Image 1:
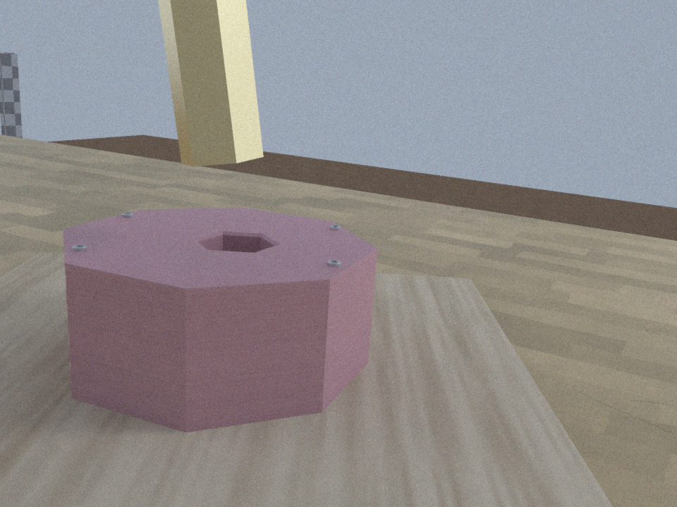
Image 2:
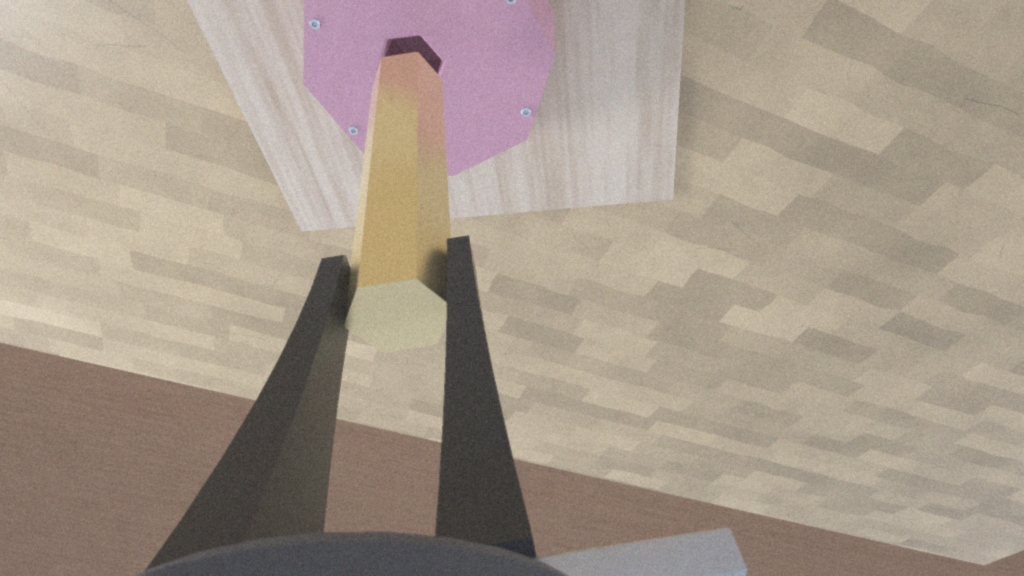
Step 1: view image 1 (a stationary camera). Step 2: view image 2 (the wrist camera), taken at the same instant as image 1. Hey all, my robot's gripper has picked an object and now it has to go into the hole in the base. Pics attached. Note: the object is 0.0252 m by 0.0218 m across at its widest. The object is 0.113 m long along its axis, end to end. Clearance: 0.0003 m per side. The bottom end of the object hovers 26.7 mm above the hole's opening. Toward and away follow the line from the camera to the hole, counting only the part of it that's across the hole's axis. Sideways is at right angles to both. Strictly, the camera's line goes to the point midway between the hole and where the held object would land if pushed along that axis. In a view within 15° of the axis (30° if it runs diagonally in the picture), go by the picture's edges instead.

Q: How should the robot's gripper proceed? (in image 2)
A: Tilt the object's tail end 7 degrees left and 4 degrees away from the camera, pivoting on its tip. Move the object 0.8 mm left and 6.9 mm away from the camera. Then slide it straight in.
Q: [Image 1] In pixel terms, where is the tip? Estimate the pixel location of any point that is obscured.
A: [222, 160]
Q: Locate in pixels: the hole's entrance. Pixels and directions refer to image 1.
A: [237, 241]
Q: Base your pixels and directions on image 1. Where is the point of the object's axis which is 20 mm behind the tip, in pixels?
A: [213, 92]
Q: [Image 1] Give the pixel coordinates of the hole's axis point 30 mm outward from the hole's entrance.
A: [239, 148]
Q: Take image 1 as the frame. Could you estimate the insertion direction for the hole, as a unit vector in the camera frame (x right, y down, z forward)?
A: [-0.06, 0.96, 0.27]
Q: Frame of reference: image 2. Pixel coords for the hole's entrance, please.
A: [410, 66]
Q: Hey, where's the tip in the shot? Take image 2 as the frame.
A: [406, 84]
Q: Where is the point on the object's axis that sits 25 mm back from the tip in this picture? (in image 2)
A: [405, 119]
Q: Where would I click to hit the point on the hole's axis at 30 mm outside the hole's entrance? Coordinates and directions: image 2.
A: [397, 104]
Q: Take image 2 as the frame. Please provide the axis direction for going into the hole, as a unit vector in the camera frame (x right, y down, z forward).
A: [0.04, -0.71, 0.70]
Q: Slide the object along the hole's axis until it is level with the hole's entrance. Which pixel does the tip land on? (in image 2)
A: [417, 51]
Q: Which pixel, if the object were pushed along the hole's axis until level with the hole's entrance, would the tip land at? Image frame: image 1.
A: [220, 244]
